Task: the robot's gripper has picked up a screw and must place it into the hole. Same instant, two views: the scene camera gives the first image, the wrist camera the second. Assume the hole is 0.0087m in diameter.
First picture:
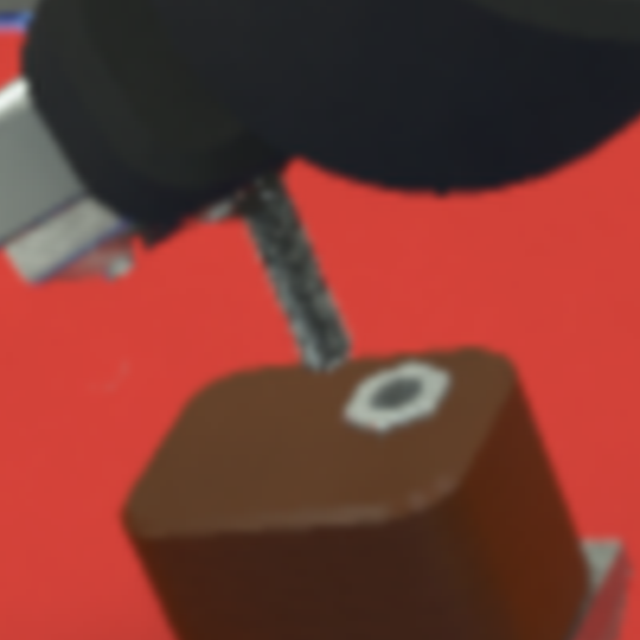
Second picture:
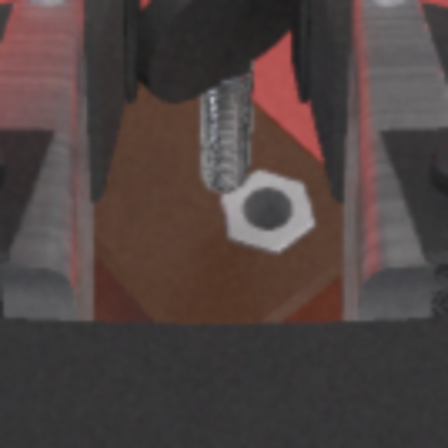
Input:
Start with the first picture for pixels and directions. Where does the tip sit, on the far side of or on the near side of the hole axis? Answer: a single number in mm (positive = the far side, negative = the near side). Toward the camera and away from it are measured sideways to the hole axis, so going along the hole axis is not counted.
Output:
-2.6
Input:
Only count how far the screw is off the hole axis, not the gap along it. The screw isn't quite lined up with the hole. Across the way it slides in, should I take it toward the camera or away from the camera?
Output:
away
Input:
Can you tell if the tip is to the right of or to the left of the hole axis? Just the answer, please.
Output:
Left
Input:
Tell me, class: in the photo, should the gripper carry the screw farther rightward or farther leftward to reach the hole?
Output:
It should carry it farther rightward.
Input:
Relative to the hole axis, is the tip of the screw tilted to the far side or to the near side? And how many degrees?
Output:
0°
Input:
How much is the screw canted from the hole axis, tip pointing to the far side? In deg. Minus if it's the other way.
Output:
0
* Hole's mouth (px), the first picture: (395, 393)
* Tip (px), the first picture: (329, 356)
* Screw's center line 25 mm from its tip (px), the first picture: (270, 215)
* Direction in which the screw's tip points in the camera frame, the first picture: [0.36, 0.77, 0.53]
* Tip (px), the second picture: (225, 174)
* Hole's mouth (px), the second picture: (267, 208)
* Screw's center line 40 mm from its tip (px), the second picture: (227, 11)
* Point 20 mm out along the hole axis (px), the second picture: (274, 143)
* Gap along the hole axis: 11.5 mm
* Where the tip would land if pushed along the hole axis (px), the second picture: (224, 210)
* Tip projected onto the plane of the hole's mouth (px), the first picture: (354, 419)
